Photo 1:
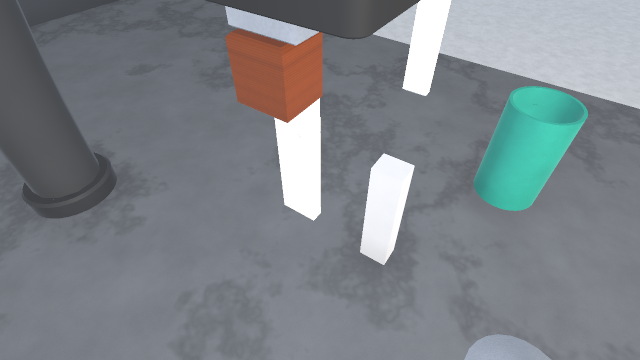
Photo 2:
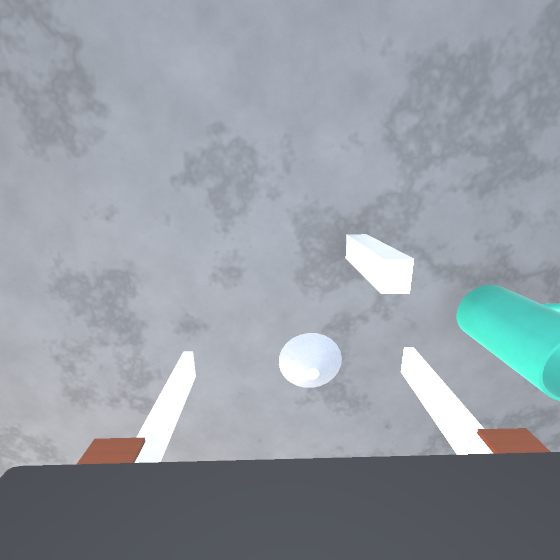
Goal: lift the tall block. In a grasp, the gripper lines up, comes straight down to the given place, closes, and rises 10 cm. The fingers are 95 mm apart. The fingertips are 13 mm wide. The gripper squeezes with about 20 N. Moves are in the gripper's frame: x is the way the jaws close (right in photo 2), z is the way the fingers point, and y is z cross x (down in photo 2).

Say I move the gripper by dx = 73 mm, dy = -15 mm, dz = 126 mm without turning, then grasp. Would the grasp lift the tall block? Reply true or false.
true

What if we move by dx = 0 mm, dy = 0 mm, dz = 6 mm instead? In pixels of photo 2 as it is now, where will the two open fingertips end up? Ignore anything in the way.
(198, 355) and (395, 351)

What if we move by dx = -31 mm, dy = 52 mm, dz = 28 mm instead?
(164, 412) and (321, 408)

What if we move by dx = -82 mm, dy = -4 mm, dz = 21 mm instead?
(44, 336) and (229, 332)

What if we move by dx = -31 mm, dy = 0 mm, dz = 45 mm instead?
(162, 321) and (319, 318)
